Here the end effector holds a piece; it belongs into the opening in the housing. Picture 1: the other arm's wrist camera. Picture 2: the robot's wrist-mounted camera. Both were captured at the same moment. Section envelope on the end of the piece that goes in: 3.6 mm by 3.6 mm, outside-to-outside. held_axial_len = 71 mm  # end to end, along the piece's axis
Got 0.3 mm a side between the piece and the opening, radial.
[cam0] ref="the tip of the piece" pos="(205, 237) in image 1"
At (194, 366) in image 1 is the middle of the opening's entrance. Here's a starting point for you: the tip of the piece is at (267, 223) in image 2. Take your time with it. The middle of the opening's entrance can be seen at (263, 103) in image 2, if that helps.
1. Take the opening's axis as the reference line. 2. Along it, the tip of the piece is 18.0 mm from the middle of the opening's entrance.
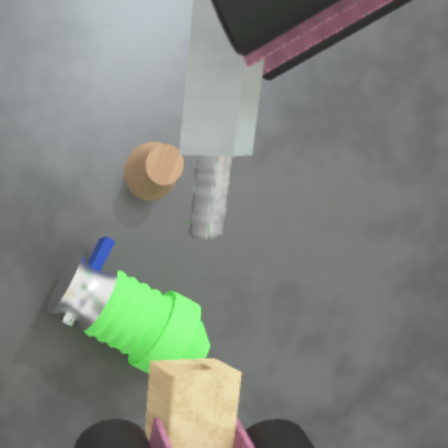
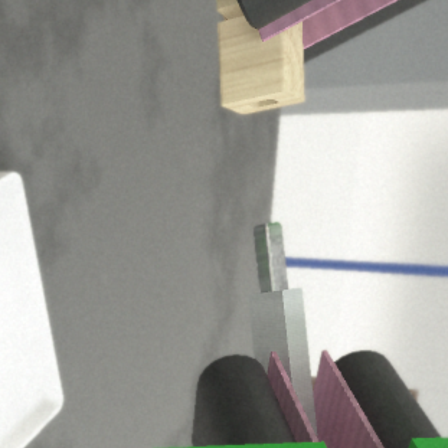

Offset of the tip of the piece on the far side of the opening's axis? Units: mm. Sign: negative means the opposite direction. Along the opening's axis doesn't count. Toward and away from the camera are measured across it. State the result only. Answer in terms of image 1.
0
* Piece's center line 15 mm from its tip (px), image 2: (277, 318)
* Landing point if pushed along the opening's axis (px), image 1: (194, 366)
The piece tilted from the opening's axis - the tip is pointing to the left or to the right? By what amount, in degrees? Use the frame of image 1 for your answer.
Left, 1°
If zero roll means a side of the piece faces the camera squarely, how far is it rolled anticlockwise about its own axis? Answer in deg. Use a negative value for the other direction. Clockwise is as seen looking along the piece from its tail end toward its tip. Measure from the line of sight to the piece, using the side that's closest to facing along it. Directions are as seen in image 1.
-36
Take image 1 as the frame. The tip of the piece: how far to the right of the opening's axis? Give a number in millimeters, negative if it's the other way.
0
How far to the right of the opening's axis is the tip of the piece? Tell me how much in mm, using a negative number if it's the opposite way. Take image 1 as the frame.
0
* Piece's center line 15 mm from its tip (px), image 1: (218, 117)
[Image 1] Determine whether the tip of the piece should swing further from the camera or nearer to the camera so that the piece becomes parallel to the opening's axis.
Nearer
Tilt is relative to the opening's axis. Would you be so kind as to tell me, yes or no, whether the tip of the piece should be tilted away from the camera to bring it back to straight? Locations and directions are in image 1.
No
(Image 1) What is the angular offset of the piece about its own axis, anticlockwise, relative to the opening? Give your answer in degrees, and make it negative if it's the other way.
32
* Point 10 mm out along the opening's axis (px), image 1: (200, 296)
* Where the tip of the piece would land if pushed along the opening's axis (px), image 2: (262, 103)
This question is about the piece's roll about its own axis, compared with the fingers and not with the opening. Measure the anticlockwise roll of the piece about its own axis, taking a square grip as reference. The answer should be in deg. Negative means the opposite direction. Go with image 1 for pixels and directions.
-24
